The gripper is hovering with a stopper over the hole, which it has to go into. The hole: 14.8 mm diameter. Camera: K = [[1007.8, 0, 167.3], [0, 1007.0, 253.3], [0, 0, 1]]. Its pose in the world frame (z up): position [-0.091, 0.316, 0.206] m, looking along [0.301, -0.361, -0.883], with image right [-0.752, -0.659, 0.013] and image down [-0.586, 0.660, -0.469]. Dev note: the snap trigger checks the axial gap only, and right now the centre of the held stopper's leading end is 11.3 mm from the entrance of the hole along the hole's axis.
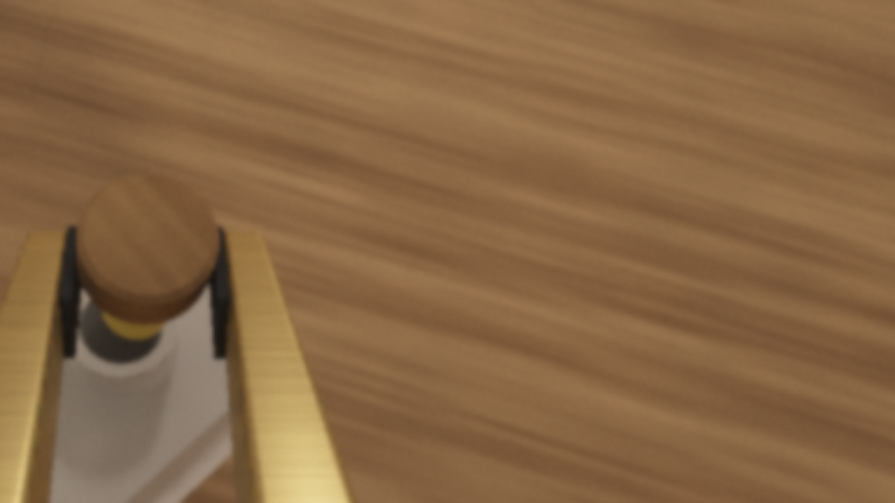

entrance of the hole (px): (121, 324)
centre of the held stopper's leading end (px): (136, 305)
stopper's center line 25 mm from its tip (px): (146, 246)
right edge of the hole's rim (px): (163, 322)
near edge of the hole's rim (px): (123, 364)
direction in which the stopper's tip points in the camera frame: [-0.09, 0.38, 0.92]
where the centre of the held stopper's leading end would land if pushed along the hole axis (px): (137, 332)
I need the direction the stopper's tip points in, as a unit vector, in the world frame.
[0.12, -0.03, -0.99]
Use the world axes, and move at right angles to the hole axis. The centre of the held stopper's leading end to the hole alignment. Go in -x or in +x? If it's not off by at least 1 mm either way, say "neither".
+x
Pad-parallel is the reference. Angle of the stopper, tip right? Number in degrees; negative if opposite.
-4
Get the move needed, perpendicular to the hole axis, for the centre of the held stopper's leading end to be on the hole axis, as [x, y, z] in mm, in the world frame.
[3.1, 0.7, 0.0]
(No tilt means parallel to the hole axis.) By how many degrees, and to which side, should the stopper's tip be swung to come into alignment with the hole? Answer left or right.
4 degrees, right
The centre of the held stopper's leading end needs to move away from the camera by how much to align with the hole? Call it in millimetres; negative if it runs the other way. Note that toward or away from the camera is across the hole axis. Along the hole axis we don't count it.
1.7
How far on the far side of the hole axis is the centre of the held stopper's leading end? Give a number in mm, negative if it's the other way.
-1.7
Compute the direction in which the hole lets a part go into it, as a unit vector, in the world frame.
[0.00, 0.00, -1.00]
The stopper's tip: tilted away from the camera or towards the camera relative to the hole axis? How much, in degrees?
away, 6 degrees
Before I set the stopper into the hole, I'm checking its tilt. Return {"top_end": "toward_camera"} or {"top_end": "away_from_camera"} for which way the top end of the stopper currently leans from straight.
{"top_end": "toward_camera"}
